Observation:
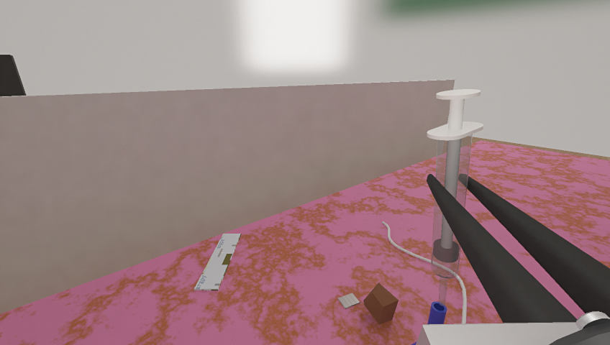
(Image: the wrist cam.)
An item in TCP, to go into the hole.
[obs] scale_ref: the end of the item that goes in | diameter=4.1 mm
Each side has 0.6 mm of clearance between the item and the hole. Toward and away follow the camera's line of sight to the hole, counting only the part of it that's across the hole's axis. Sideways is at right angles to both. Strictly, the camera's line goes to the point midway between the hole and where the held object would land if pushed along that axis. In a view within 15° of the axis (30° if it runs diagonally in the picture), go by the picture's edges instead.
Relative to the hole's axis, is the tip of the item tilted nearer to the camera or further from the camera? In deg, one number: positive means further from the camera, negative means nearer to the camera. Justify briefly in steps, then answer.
If it were straight, the item would be seen about 49° from end-on
It's seen about 44° from end-on
Its top leans 49 - 44 = 5° nearer to the camera, so its tip points further from the camera
So: 5

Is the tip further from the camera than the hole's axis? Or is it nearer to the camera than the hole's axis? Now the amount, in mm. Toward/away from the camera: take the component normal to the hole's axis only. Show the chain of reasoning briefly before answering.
Tip at [441, 303], hole at [439, 306]
Gap along the axis ≈ 1.9 mm
Pushed straight in, it lands at [441, 306]
Its miss has a component of 1.7 px further from the camera
Scale that way ≈ 1.22 px/mm
Offset = 1.7 / 1.22 = 1.4 mm
So: Further, 1.4 mm

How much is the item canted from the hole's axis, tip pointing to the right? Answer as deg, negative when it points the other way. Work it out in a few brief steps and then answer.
Tip at [441, 303]
50 mm back along its center line: [447, 228]
If it were straight, that would be at [458, 226]
The difference has a component of 10.1 px to the left
At about 2.34 px/mm, that's 10.1 / 2.34 = 4.3 mm
Its top leans asin(4.3 / 50) = 5° that way, so its tip points to the right
So: 5
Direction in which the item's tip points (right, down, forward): [0.14, 0.92, 0.37]
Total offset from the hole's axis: 1.7 mm
